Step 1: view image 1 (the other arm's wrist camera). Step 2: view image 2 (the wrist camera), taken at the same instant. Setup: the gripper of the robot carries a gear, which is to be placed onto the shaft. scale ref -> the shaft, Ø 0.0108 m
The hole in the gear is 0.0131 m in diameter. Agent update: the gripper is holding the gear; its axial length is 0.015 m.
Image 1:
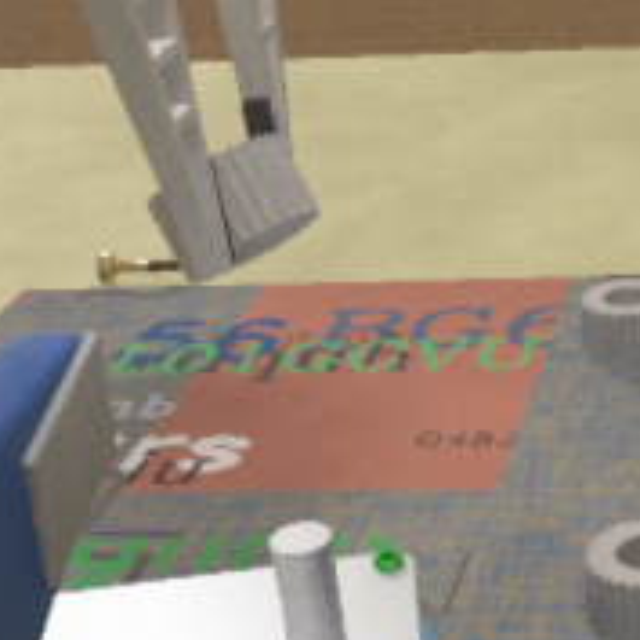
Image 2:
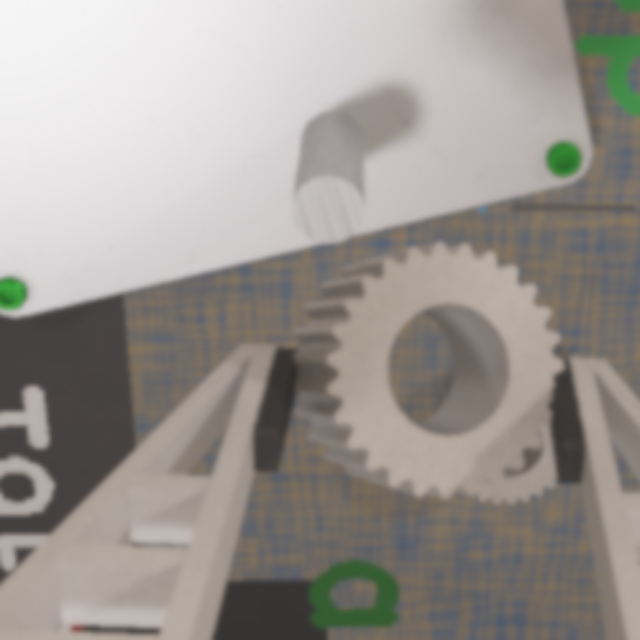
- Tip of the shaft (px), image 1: [300, 537]
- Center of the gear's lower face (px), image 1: [255, 247]
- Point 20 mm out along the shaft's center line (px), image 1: [283, 436]
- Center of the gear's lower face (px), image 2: [400, 368]
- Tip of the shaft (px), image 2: [328, 210]
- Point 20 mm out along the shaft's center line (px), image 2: [323, 269]
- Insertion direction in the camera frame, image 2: [-0.07, -0.41, 0.91]
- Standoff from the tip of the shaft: 0.051 m
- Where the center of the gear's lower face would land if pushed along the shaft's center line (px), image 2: [391, 190]
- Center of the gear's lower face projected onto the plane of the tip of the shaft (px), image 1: [298, 511]

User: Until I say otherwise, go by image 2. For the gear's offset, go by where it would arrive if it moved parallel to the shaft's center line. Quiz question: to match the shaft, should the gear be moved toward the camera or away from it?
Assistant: Away from it

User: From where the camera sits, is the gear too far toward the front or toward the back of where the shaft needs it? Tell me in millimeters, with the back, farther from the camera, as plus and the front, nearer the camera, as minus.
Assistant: -3 mm

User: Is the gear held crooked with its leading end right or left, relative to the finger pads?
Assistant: Left

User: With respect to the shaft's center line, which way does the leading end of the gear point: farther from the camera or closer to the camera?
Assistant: Farther

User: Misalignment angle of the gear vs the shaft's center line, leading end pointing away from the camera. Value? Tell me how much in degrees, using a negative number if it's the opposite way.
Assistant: +30.1

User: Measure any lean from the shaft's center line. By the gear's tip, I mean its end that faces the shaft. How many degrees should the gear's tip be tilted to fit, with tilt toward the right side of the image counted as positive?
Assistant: 17.5°
